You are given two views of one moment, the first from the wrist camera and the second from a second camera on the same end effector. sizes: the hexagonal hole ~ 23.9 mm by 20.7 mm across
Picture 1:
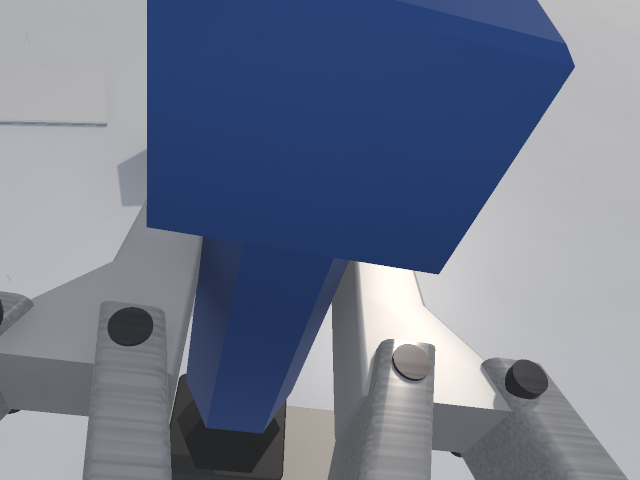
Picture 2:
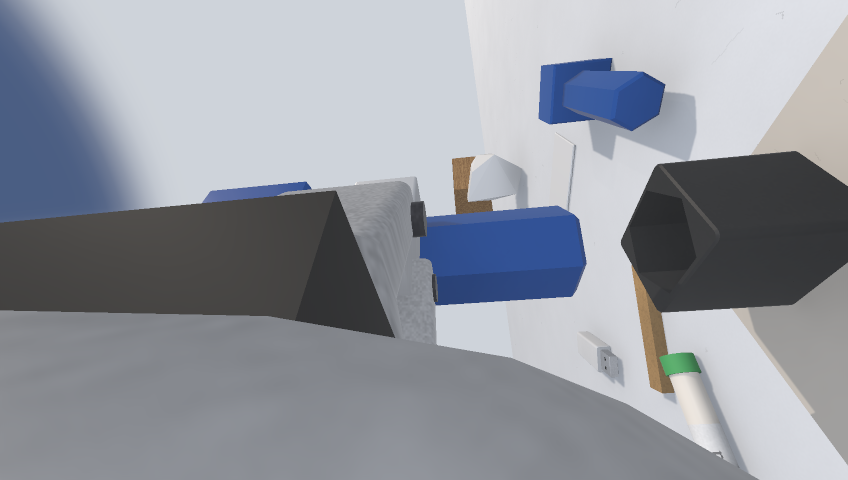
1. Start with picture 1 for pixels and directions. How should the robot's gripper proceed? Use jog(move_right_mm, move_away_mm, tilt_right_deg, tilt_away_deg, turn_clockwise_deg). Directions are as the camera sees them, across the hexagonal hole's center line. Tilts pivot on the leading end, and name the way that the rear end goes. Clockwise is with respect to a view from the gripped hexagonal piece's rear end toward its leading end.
jog(0.0, 0.6, 0, 0, 0)

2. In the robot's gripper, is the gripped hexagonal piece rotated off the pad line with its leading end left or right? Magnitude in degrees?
0°
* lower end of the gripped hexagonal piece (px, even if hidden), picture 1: (238,388)
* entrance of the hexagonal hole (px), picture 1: (229,424)
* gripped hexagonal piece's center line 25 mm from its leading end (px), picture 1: (257,320)
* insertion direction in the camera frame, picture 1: [-0.24, 0.66, 0.71]
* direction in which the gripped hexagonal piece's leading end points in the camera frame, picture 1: [-0.24, 0.66, 0.71]
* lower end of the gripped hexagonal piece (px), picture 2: (570,249)
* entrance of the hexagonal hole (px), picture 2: (657,240)
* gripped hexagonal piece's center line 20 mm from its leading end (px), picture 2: (481,255)
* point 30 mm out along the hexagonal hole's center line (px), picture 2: (521,250)
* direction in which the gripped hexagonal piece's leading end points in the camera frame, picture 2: [0.99, -0.08, -0.08]
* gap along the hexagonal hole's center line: 19 mm
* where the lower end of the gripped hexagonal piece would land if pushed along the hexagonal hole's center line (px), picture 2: (658,242)
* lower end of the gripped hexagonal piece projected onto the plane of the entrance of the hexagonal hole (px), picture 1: (228,426)
